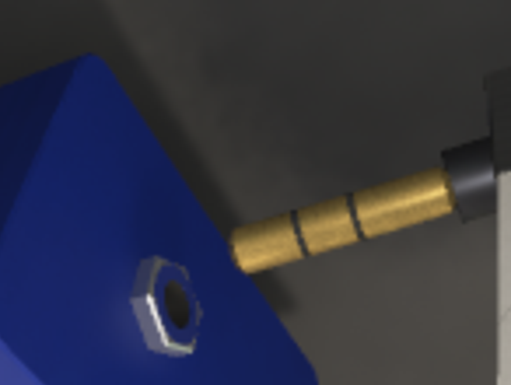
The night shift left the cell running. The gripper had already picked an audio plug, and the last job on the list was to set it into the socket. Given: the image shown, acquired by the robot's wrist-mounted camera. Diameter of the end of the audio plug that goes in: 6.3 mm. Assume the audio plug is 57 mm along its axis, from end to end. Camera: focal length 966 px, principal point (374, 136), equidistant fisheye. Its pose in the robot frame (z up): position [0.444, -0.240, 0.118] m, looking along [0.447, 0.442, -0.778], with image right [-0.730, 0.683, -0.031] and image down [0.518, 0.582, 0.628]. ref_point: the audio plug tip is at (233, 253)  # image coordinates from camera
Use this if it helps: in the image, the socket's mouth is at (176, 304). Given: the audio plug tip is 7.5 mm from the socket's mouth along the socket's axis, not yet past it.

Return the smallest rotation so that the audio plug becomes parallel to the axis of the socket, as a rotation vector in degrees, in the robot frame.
[4, 10, 7]

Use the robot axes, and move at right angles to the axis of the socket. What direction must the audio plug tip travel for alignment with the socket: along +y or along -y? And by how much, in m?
+y, 0.0002 m

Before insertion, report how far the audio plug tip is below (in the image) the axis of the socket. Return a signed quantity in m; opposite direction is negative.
-0.0047

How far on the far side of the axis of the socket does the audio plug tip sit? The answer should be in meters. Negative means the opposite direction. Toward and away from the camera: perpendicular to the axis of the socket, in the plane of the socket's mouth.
0.0049

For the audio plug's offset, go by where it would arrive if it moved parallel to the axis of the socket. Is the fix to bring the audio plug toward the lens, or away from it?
Toward the lens, 4.9 mm.

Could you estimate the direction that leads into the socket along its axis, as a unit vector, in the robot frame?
[0.93, -0.37, 0.00]

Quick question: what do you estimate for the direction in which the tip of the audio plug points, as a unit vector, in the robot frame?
[0.86, -0.47, 0.19]

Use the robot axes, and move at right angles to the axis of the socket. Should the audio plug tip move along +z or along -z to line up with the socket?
+z

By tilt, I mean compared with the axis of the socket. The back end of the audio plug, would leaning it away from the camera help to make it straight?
No

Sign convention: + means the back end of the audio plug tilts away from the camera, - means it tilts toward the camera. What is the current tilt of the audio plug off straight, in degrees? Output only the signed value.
+13

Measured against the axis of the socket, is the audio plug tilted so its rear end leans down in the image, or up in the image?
Up
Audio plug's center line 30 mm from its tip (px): (451, 187)
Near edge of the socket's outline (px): (165, 307)
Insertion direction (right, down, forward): [-0.93, 0.27, 0.25]
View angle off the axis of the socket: 61°
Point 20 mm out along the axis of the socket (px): (316, 270)
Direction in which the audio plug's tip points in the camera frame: [-0.95, 0.30, 0.03]
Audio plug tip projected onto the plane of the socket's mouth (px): (185, 265)
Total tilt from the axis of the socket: 13°
